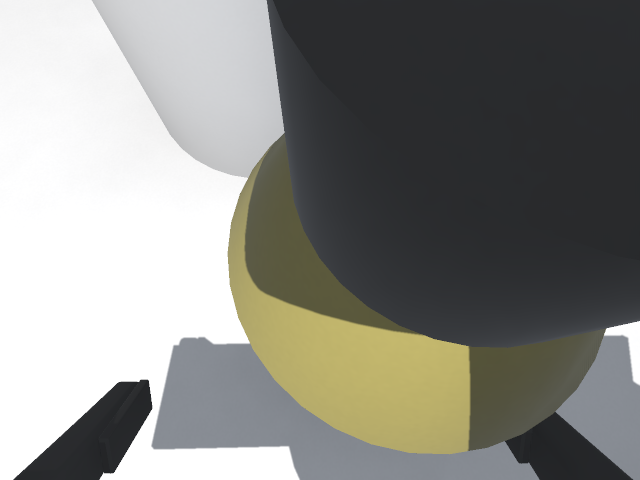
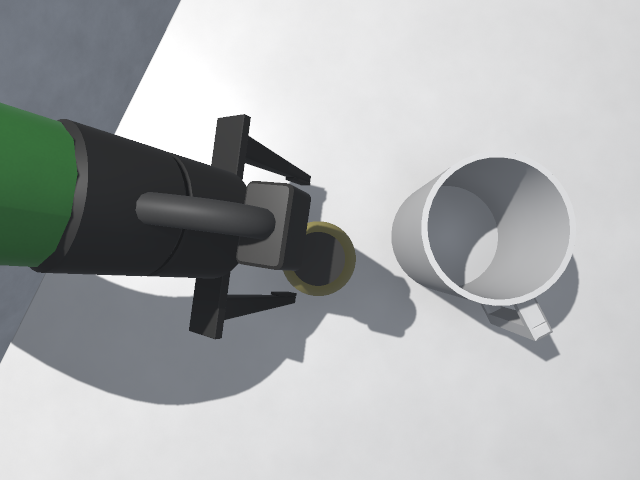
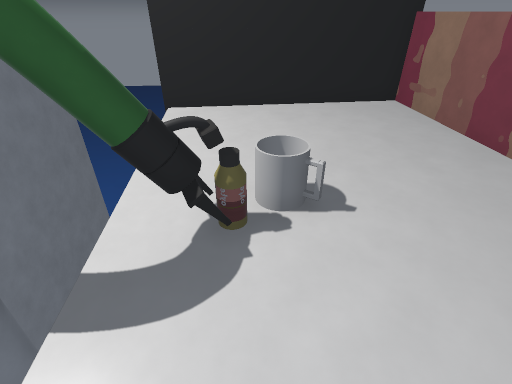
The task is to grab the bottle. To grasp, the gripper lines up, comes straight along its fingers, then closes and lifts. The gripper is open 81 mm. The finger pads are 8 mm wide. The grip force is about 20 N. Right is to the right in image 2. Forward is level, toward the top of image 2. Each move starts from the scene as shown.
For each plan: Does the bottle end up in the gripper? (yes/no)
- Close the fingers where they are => no
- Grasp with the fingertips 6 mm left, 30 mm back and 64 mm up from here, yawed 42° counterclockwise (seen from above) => no
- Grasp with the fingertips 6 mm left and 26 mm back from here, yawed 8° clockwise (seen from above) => no
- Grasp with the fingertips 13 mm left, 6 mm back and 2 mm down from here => no
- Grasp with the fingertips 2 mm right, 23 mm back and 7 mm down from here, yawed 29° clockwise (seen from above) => yes
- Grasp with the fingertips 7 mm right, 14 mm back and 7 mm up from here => yes
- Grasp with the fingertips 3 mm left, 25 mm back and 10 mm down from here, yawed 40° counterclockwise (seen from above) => no
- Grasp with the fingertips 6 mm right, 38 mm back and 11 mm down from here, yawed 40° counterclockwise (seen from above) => no
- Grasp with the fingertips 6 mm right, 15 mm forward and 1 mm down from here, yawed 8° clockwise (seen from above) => no
